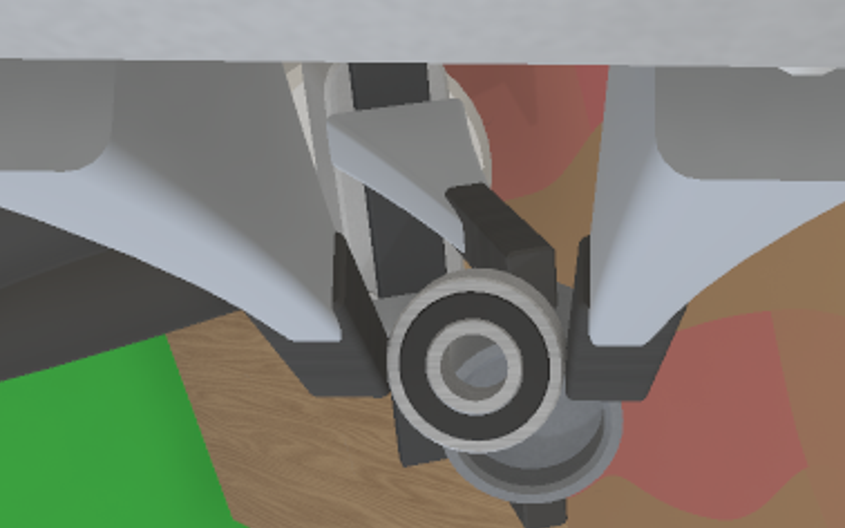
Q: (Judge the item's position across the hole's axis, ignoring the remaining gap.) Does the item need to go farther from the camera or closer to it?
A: Farther from the camera, by 20 mm.
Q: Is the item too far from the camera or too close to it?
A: Too close to the camera, by 20 mm.
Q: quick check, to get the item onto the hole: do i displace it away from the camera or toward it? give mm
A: away from the camera, 20 mm
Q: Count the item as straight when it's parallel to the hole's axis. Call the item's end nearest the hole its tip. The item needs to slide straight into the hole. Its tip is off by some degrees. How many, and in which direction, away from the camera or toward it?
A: 10 degrees, away from the camera.
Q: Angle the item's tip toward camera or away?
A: toward
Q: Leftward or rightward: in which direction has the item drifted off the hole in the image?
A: Leftward
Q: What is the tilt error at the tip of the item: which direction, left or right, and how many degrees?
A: Right, 5°
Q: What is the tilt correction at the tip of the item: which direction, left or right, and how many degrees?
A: Left, 5°
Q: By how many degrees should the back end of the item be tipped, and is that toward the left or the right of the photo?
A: 5°, toward the right.
